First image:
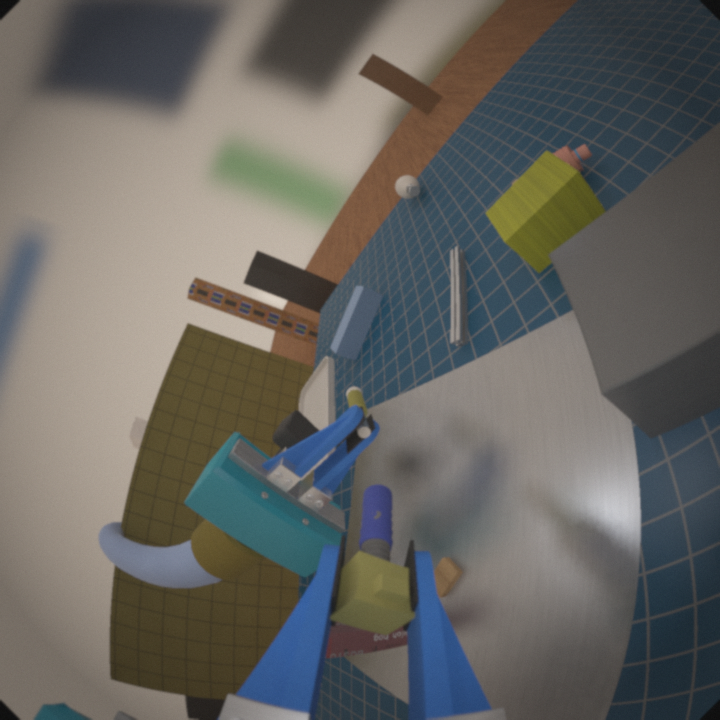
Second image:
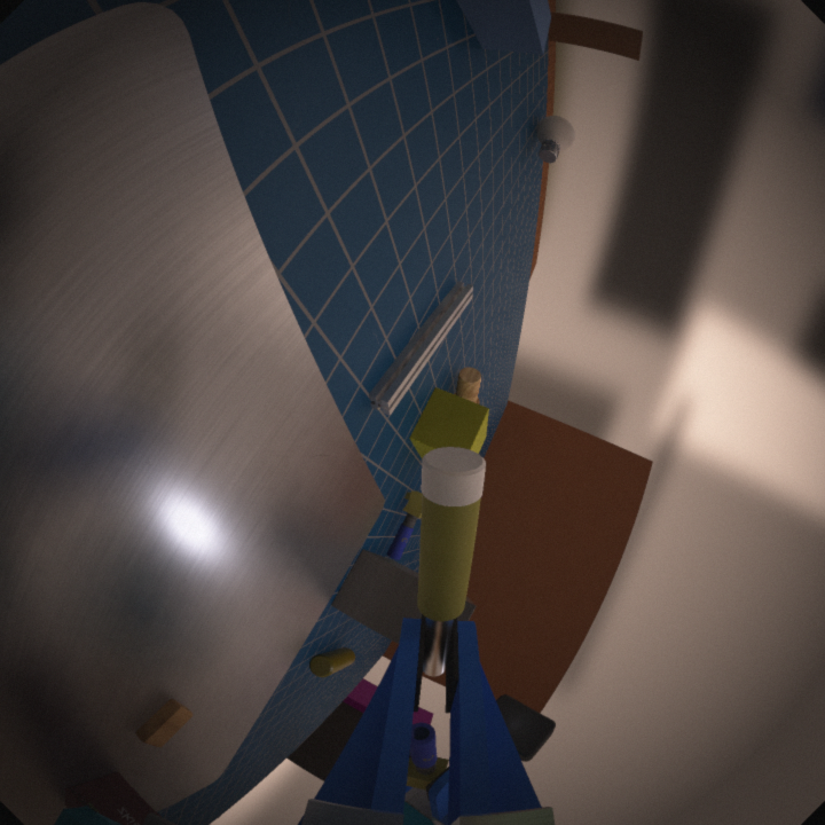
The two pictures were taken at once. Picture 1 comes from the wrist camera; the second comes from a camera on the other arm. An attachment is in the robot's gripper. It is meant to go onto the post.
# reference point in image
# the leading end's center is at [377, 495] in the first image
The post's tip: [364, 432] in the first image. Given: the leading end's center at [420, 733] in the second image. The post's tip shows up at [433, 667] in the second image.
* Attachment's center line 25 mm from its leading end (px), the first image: [376, 536]
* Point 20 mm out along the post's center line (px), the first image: [368, 448]
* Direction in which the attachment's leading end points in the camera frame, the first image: [0.07, -0.23, 0.97]
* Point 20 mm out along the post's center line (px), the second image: [430, 693]
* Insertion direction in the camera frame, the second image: [0.02, -0.95, -0.31]
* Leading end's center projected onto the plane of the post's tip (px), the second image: [427, 674]
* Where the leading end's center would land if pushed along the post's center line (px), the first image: [363, 437]

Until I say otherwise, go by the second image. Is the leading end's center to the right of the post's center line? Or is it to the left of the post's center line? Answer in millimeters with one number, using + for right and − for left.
-2

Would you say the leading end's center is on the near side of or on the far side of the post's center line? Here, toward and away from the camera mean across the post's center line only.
Near side

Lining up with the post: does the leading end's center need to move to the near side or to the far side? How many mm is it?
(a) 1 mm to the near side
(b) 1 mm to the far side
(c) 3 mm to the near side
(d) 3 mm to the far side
d

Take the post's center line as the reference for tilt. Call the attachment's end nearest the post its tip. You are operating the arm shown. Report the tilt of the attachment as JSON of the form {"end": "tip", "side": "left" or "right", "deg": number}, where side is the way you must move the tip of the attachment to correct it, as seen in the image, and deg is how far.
{"end": "tip", "side": "right", "deg": 6}

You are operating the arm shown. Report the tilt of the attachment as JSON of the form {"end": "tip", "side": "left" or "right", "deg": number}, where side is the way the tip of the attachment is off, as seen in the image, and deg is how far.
{"end": "tip", "side": "left", "deg": 6}

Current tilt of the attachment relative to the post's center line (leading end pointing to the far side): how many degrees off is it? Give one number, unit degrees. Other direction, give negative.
+8

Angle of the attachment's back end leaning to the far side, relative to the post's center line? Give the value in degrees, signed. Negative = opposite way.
-8

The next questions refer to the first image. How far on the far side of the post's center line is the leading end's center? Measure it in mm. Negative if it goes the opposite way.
+3

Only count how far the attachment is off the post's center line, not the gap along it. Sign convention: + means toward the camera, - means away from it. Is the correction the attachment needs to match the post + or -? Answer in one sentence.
The correction is +.
